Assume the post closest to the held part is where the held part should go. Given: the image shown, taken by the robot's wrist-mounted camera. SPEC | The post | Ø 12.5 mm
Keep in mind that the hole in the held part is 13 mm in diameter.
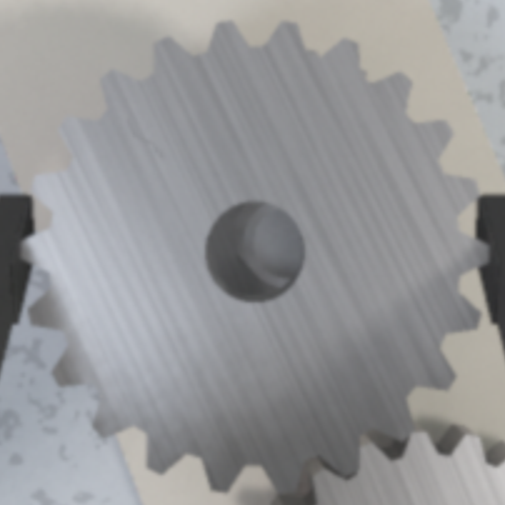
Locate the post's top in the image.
(288, 243)

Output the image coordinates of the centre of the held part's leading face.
(254, 247)

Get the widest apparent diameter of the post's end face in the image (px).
71 px

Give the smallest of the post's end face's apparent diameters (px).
69 px

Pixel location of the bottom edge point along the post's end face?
(288, 278)

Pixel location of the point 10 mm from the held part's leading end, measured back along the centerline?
(254, 251)

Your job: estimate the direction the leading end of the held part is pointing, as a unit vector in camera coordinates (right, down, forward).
[0.00, 0.14, 0.99]

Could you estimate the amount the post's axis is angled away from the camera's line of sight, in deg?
6°

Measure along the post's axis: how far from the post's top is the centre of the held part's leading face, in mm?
Hard to tell when looking along the axis: about 0 to 20 mm. A side view would help.

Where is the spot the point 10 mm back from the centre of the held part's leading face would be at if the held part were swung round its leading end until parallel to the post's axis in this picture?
(259, 251)

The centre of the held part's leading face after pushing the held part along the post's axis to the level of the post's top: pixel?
(252, 245)

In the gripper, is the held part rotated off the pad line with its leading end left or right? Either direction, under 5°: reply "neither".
neither

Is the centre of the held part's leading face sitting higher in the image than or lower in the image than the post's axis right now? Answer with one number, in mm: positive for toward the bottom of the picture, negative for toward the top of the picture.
0
